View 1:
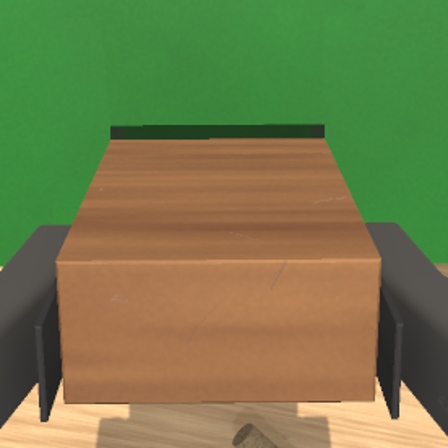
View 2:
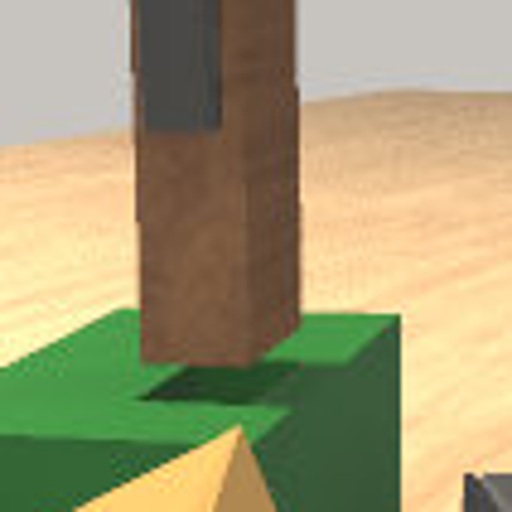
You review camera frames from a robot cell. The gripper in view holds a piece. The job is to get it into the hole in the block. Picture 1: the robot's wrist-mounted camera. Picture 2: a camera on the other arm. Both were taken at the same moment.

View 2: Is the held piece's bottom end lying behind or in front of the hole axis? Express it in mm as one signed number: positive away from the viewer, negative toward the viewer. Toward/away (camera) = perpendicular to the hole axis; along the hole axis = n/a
0

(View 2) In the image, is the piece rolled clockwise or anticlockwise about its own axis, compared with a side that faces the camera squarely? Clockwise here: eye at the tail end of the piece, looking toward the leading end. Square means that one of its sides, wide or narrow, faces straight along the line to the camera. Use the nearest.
Clockwise
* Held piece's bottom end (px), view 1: [218, 188]
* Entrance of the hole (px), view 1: [217, 177]
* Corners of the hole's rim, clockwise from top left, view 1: [110, 125], [324, 124], [321, 227], [114, 228]
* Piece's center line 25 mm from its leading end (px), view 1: [218, 232]
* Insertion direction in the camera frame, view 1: [-0.01, -0.30, 0.95]
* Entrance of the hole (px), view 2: [222, 380]
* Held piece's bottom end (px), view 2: [225, 345]
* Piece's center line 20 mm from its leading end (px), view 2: [222, 228]
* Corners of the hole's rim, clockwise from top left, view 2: [133, 400], [199, 357], [304, 361], [249, 405]
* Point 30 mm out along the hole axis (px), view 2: [218, 205]
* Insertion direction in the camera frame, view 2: [0.04, 0.97, 0.24]
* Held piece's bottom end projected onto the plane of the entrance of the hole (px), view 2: [225, 380]
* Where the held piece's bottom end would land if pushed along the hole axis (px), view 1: [218, 180]
